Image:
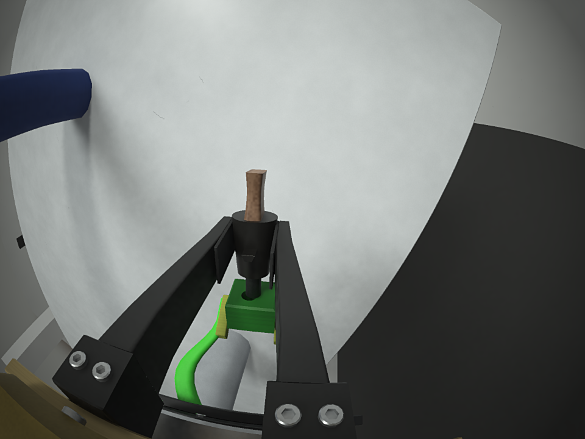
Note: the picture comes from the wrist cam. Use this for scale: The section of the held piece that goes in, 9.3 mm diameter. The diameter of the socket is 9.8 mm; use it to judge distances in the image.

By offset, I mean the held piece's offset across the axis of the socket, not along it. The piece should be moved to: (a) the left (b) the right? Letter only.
a
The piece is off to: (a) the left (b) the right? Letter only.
b
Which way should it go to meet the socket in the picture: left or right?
Left
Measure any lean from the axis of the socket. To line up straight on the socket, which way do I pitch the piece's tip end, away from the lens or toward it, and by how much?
Away from the lens, 6°
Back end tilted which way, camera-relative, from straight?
Away from the camera.
